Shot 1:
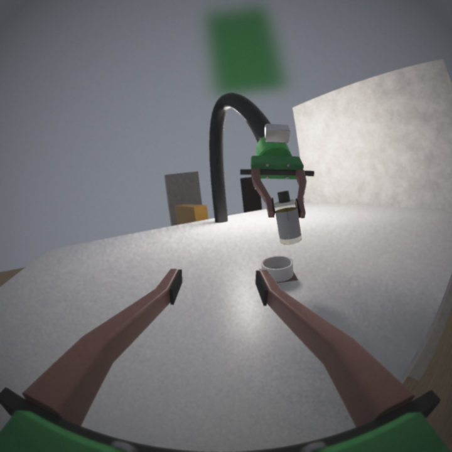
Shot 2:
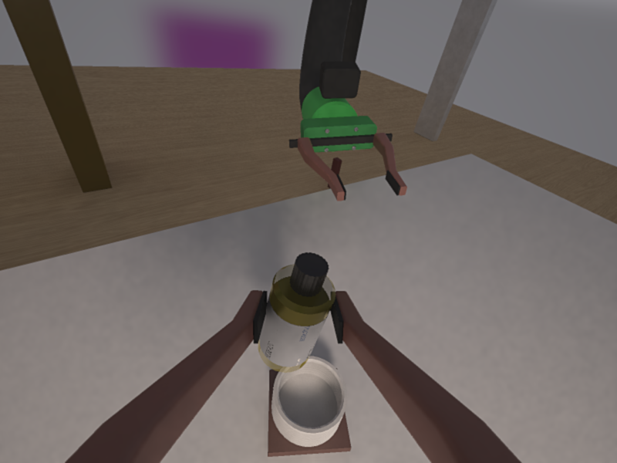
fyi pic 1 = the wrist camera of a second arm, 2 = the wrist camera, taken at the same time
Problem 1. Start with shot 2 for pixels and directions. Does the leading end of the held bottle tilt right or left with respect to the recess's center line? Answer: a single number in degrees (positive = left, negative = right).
+6
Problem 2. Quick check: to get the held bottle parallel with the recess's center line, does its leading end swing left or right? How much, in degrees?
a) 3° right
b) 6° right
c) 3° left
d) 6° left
b
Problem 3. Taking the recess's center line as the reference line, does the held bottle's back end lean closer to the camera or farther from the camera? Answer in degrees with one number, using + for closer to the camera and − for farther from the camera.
+1
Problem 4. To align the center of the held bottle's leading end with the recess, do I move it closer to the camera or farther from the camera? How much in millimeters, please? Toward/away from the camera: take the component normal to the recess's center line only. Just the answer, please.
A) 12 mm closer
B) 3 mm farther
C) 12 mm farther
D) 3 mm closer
D
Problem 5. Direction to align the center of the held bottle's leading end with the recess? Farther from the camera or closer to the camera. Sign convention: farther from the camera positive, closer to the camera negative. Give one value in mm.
-3
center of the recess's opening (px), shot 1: (277, 262)
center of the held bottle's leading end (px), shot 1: (291, 241)
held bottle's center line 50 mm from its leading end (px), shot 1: (284, 202)
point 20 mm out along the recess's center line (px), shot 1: (276, 248)
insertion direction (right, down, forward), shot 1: [0.12, 0.96, 0.25]
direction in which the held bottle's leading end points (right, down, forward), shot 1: [0.22, 0.96, 0.19]
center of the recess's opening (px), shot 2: (310, 390)
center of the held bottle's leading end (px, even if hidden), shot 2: (283, 348)
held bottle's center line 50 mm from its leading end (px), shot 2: (305, 285)
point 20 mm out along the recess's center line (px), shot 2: (315, 371)
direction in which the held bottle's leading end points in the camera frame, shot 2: [-0.23, 0.78, 0.59]
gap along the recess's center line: 30 mm
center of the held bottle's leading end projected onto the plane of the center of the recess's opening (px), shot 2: (279, 377)
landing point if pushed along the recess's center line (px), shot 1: (291, 263)
